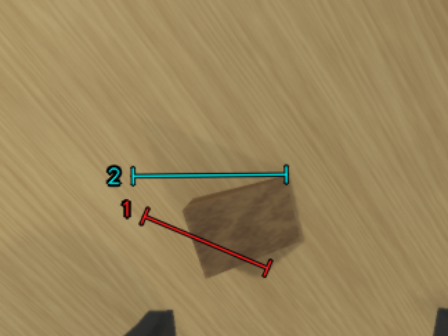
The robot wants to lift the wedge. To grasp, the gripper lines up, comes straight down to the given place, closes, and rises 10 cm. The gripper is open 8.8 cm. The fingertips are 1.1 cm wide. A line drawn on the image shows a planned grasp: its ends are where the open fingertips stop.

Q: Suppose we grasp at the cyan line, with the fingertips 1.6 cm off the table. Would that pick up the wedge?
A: No
